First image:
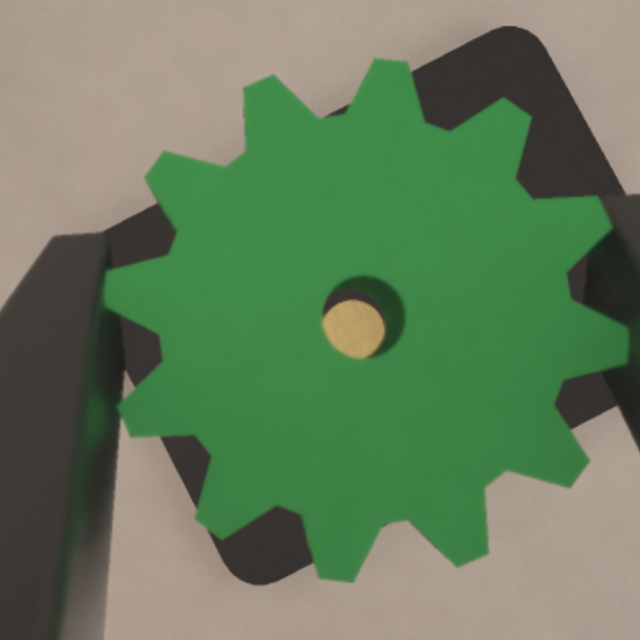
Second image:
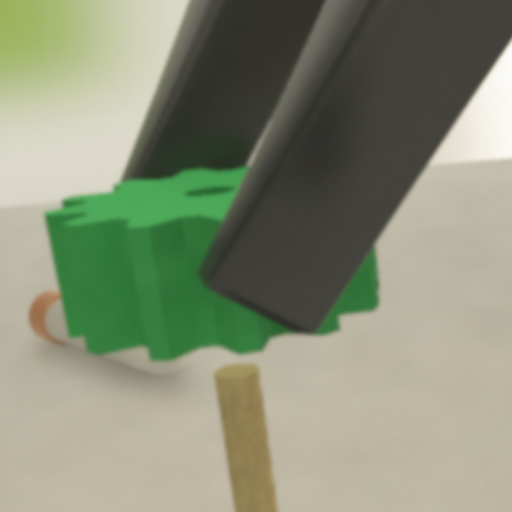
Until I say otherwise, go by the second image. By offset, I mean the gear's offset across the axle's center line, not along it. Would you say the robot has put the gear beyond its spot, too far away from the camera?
No
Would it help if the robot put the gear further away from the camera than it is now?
Yes
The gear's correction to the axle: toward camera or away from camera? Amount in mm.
Away from camera, 1.3 mm.
